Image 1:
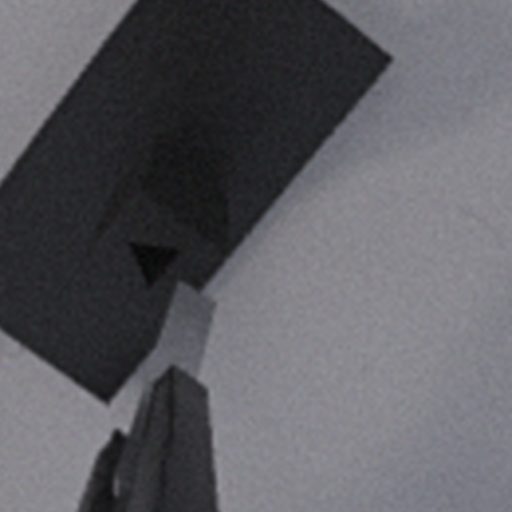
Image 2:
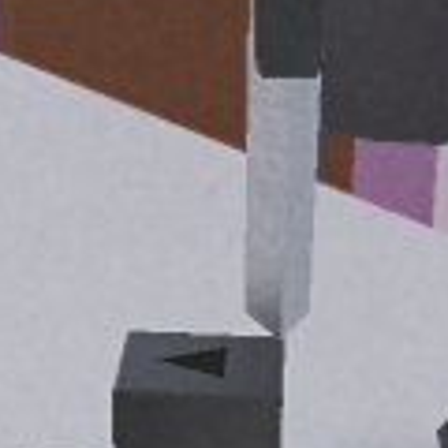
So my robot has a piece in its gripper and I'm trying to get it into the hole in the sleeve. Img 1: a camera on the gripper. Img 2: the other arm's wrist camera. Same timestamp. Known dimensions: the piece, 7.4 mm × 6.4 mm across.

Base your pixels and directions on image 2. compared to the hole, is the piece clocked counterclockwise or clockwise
clockwise
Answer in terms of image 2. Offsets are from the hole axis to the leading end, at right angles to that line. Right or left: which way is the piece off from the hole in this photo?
It's off to the right.
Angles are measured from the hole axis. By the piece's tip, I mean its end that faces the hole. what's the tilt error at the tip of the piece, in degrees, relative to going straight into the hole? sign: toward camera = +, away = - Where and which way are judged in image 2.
-10°
